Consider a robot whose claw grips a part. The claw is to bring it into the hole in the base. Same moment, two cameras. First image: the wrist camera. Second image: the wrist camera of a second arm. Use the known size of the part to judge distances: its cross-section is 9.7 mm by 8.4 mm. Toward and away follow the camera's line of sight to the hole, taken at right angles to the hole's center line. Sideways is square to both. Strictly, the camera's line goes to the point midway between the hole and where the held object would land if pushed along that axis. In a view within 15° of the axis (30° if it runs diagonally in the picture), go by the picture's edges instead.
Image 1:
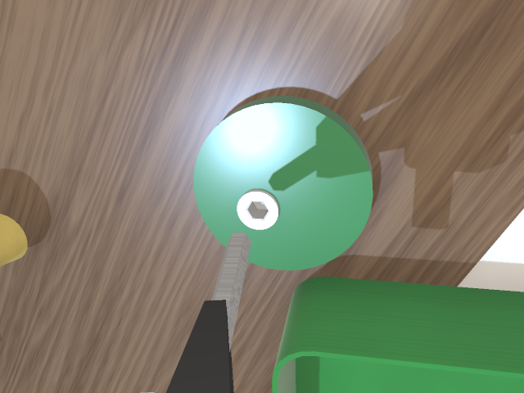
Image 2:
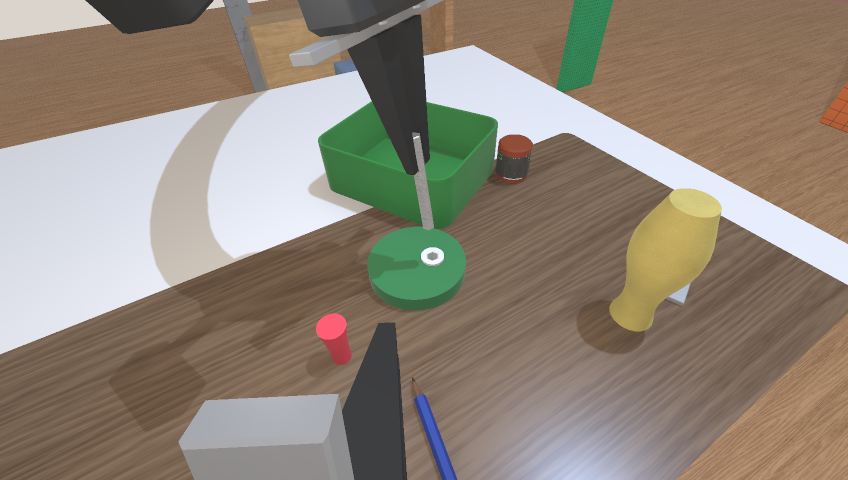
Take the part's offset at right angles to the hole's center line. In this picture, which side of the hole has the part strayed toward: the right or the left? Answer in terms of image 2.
It has strayed toward the left.
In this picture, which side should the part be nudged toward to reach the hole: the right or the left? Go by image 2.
It should be nudged toward the right.
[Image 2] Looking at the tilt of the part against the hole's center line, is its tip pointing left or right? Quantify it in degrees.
right, 6 degrees
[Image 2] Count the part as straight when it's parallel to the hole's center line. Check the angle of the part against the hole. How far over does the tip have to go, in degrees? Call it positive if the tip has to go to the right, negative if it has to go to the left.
-6°
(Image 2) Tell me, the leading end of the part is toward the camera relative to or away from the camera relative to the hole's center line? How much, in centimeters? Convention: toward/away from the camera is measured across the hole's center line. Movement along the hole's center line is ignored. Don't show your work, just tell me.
toward, 0.29 cm
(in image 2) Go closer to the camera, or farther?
Farther.
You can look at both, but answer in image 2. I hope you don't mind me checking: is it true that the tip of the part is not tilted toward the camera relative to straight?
No
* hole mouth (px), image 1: (257, 210)
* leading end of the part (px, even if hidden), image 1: (239, 240)
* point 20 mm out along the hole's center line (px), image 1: (248, 229)
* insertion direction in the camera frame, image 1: [0.19, -0.39, 0.90]
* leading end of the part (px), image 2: (428, 227)
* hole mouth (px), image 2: (432, 255)
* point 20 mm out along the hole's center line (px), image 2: (431, 239)
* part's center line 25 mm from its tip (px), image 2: (424, 201)
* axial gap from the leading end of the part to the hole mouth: 3.69 cm
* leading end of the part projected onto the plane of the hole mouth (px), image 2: (429, 258)
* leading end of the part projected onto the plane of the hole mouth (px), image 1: (258, 204)
